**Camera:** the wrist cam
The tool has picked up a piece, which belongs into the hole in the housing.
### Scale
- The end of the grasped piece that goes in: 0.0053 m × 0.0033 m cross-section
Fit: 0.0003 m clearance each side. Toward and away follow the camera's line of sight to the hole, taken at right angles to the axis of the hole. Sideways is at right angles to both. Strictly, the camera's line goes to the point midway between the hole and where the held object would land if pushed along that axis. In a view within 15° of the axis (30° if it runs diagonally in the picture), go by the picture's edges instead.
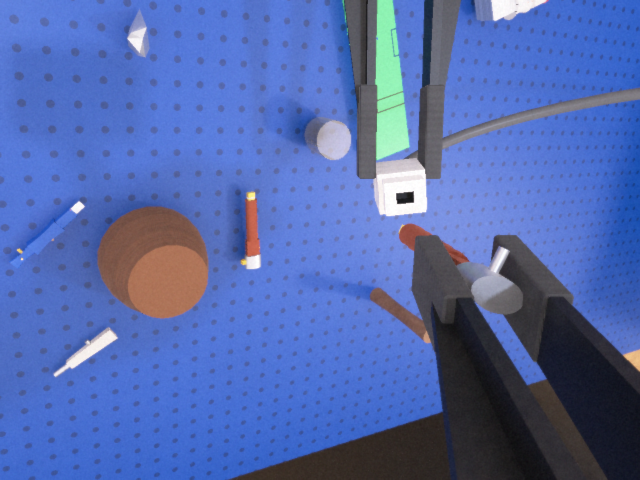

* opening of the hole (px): (405, 197)
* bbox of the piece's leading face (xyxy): [397, 224, 416, 239]
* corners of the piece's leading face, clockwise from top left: (402, 224), (416, 230), (411, 239), (397, 233)
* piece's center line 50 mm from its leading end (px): (475, 280)
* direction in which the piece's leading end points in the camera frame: [-0.17, -0.24, 0.96]
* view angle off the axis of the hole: 20.0°
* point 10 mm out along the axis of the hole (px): (410, 207)
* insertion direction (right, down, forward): [-0.02, -0.37, 0.93]
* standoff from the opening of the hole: 16.6 mm
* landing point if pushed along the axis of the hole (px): (399, 214)
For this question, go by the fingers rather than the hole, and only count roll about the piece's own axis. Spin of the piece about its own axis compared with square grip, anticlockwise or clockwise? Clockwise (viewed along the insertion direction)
clockwise
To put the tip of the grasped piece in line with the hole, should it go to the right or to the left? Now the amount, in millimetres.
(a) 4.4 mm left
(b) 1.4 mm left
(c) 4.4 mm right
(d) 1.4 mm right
c
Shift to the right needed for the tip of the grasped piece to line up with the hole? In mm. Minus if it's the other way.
4.4
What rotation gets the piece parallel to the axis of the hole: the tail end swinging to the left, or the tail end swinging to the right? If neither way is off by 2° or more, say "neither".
left
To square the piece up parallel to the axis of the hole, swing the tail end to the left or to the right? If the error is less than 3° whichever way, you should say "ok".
left
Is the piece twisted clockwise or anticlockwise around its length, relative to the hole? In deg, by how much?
clockwise, 31.4°
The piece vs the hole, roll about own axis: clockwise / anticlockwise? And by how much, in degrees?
clockwise, 31.4°
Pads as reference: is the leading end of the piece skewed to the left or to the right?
left
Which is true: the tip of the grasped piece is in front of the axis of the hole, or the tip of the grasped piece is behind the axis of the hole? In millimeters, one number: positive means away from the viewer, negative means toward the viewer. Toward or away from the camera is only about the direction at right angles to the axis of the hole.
4.6
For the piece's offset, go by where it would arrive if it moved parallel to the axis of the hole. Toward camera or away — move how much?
4.6 mm toward the camera.
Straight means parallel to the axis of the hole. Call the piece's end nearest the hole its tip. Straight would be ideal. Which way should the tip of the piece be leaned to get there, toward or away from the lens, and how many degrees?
Toward the lens, 2.8°
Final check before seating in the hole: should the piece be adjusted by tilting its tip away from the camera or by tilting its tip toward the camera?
It should be adjusted by tilting its tip 2.8° toward the camera.
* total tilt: 11.8°
